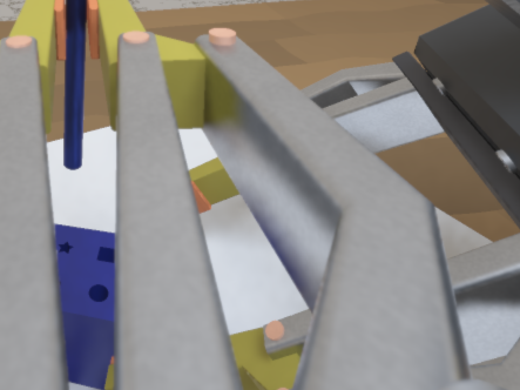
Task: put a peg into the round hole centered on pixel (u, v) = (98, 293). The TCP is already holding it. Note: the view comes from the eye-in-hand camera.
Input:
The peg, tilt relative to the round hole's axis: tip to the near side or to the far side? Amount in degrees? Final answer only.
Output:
far side, 3°

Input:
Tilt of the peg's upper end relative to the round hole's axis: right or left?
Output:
right

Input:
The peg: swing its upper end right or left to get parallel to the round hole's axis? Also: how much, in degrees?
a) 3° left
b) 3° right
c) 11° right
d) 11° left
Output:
a

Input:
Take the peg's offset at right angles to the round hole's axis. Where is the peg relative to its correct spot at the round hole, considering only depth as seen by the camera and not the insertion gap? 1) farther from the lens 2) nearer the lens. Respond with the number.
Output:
1
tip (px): [72, 165]
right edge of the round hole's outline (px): [108, 292]
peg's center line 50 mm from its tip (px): [76, 13]
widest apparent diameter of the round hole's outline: 20 px
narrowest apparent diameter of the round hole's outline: 18 px
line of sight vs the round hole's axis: 42°
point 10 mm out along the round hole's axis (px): [97, 266]

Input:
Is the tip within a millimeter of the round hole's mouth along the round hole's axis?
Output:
no
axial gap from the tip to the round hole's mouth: 38.6 mm
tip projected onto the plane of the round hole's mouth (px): [77, 268]
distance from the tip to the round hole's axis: 11.4 mm
